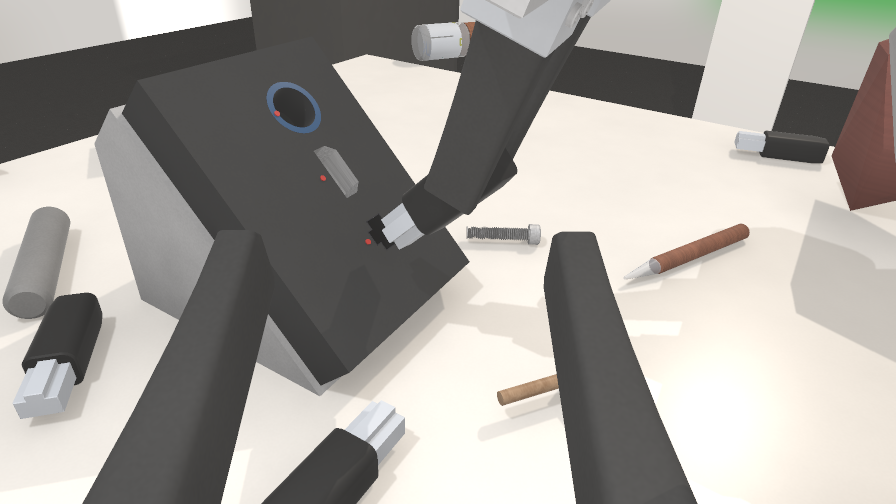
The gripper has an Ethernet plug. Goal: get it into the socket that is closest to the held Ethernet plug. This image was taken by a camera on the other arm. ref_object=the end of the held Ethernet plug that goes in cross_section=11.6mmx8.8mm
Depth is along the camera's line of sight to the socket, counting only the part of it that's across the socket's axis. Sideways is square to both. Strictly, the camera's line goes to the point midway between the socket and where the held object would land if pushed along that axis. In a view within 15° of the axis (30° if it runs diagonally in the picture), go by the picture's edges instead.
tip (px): (396, 232)
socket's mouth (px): (382, 231)
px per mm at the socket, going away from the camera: 2.1
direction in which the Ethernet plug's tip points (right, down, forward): [-0.62, 0.42, 0.66]
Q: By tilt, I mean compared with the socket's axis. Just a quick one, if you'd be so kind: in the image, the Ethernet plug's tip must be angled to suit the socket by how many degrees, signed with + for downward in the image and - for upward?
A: -2°
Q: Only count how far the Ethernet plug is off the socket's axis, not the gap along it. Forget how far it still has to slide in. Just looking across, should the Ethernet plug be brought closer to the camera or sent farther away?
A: farther away
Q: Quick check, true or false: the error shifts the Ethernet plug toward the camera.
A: True
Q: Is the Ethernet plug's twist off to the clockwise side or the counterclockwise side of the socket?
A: clockwise
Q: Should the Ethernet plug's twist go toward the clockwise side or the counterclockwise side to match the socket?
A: counterclockwise
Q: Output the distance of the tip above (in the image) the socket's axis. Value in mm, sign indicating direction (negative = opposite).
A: -3
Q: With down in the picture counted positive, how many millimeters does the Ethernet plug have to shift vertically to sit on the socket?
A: -3 mm
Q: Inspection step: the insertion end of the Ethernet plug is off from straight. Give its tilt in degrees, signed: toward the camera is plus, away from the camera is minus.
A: 2°
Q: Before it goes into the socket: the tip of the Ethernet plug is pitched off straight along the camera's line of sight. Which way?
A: Toward the lens
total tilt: 3 deg
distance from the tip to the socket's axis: 6 mm
